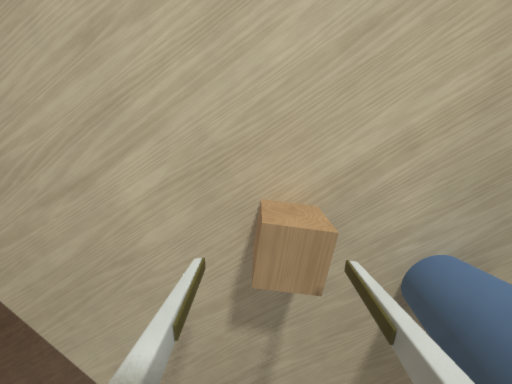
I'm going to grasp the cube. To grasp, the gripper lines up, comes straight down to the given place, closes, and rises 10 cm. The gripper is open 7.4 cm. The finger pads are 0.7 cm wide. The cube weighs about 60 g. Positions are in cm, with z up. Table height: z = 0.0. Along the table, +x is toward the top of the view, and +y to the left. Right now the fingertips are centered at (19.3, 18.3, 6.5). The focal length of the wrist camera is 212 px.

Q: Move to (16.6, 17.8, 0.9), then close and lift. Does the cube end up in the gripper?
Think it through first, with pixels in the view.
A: Open fingertips: (229, 250) and (320, 252)
Their height above the table: 0.9 cm
Way in: clear.
The fingers overlap it by 3.8 cm from their tips.
Width at the pads: 4.7 cm
Once gripped, the pads press on it about 5° from head-on.
Weight: about 60 g
Center of mass: (288, 242), 1.7 cm horizontally from the middle of where it's gripped
The pads can hold that.
Answer: Yes

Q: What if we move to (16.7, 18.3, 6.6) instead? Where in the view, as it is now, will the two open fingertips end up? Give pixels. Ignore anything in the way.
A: (207, 304) and (340, 306)

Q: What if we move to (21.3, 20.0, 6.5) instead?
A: (169, 228) and (315, 230)
